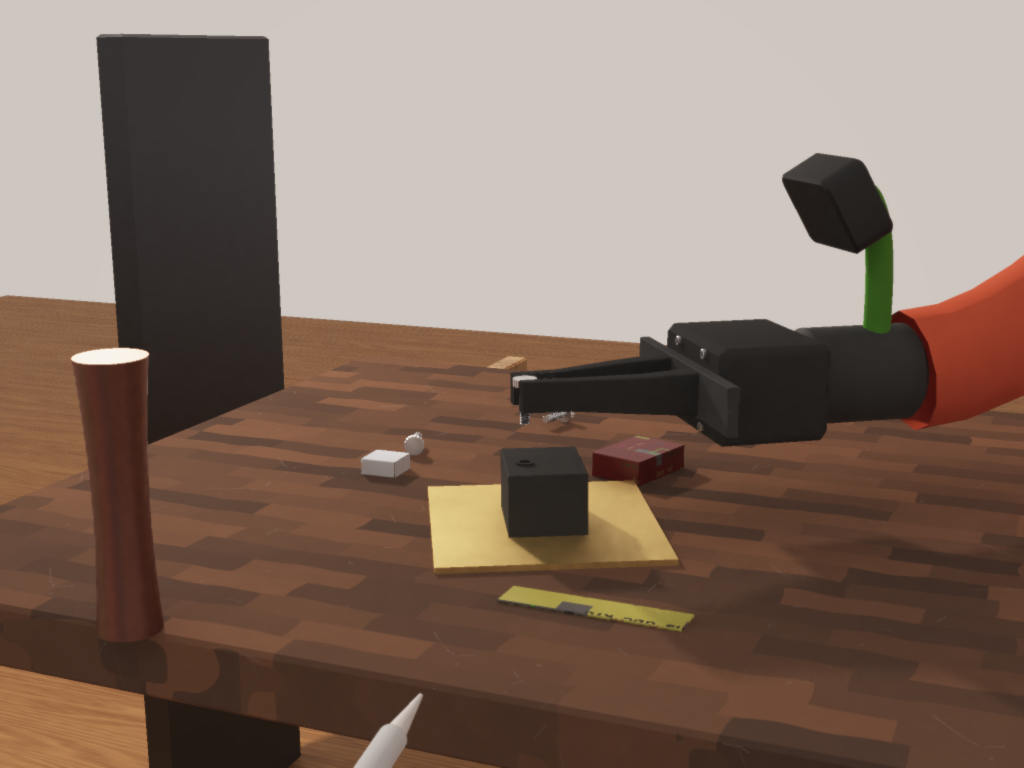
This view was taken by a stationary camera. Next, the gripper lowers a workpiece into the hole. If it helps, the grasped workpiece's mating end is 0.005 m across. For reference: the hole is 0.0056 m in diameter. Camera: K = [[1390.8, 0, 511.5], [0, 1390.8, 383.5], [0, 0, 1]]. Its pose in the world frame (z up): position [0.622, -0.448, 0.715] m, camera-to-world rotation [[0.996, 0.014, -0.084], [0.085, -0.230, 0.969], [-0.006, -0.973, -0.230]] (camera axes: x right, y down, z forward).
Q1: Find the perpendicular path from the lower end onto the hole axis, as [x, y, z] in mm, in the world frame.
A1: [-0.1, 0.2, 0.0]
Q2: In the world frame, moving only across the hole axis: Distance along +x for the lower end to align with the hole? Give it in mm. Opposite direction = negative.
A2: 0
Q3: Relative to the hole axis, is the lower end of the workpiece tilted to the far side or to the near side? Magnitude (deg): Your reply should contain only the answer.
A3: 0.3 deg to the far side
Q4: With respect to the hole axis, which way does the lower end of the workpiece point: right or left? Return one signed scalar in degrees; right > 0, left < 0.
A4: -0.2
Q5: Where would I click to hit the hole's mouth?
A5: (524, 461)
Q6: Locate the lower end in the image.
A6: (524, 423)
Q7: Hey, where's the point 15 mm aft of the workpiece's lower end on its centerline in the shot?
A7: (524, 394)
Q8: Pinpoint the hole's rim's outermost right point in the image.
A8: (530, 461)
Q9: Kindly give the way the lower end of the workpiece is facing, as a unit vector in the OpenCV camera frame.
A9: [0.00, 0.97, 0.24]
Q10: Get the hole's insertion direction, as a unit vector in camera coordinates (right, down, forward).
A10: [0.01, 0.97, 0.23]
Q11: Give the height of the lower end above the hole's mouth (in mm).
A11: 19
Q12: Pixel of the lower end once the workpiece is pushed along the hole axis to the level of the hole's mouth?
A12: (525, 461)
